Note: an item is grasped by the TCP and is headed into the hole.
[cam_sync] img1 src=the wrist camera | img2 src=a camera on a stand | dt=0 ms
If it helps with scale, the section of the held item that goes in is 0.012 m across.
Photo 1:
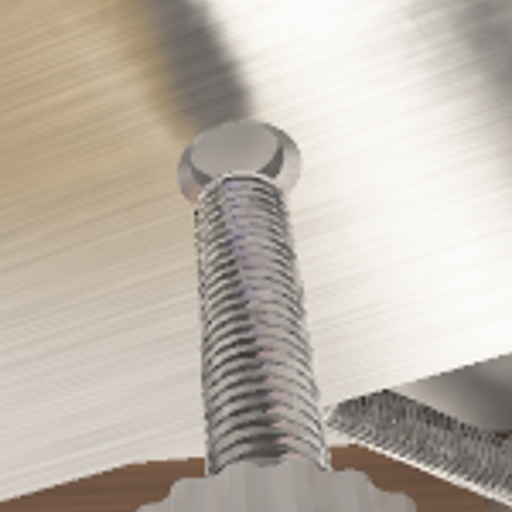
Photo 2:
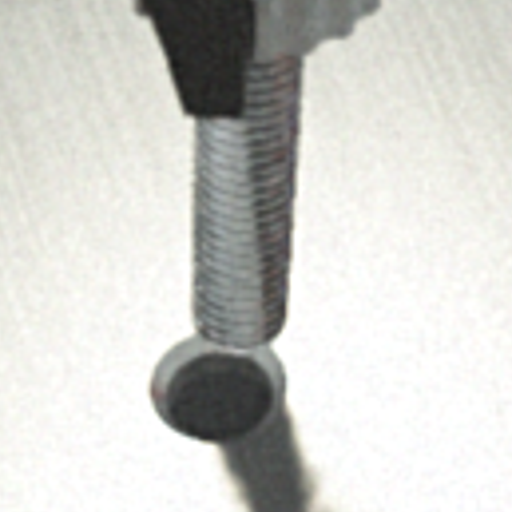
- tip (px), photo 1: (241, 207)
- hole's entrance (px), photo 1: (239, 170)
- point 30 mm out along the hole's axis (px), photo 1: (277, 333)
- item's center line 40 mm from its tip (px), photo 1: (265, 443)
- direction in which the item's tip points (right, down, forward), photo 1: [0.09, -0.50, 0.86]
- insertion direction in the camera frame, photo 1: [-0.01, -0.58, 0.82]
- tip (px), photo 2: (239, 318)
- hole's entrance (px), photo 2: (218, 385)
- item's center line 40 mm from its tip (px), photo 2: (249, 70)
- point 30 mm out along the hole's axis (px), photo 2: (197, 229)
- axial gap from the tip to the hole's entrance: 11 mm
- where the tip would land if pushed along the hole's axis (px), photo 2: (246, 375)
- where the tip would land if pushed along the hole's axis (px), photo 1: (229, 152)
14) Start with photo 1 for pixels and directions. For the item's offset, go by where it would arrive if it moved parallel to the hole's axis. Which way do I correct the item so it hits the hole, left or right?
right
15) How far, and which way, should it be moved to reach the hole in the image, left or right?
1 mm right
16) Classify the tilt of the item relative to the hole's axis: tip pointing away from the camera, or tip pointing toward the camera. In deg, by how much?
away, 6 degrees
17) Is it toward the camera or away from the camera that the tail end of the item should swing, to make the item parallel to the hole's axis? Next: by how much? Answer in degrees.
away, 6 degrees
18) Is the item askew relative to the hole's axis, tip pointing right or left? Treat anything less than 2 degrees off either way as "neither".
right
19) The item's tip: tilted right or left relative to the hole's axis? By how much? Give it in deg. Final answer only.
right, 4 degrees
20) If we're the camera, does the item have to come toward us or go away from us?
away from us
